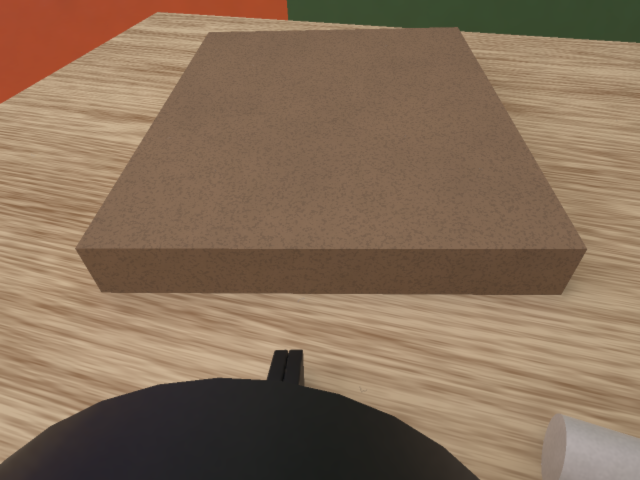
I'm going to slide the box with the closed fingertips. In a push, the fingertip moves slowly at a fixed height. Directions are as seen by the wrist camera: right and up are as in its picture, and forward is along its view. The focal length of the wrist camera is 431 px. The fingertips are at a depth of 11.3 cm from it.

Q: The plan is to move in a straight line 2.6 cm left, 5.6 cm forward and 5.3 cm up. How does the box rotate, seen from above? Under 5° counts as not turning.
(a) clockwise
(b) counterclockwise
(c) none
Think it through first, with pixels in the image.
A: The push goes from (289, 372) to (233, 192).
In the image, it goes mostly up.
The center of mass is at (329, 122). Projected to the push's height, it's at (329, 129).
The push's line passes left of the center of mass.
Pushing up, left of the center of mass, turns it clockwise.
Answer: a
